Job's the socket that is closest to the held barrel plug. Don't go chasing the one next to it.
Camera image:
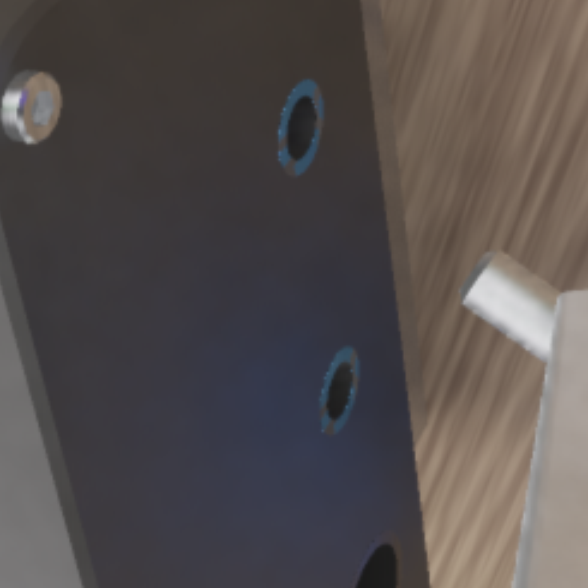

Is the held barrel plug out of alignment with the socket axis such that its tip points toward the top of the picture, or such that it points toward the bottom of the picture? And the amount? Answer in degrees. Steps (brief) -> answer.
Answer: Tip at [473, 271]
10 mm back along its center line: [570, 339]
If it were straight, that would be at [586, 291]
The difference has a component of 52.2 px toward the bottom of the picture
At about 12.19 px/mm, that's 52.2 / 12.19 = 4.3 mm
Its tail end leans asin(4.3 / 10) = 25° that way, so its tip points toward the top of the picture
Final answer: Up, 25°
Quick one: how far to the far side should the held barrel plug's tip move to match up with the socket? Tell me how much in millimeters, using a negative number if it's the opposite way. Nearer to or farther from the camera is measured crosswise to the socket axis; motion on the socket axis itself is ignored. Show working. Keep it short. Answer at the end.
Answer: Tip at [473, 271], socket at [301, 127]
Gap along the axis ≈ 20.1 mm
Pushed straight in, it lands at [257, 233]
Its miss has a component of 23.1 px to the near side
Scale that way ≈ 4.91 px/mm
Offset = 23.1 / 4.91 = 4.7 mm
Final answer: 4.7
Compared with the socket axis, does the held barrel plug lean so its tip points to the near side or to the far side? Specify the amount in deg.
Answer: Near side, 15°
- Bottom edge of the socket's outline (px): [294, 160]
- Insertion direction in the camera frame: [-0.96, -0.13, 0.26]
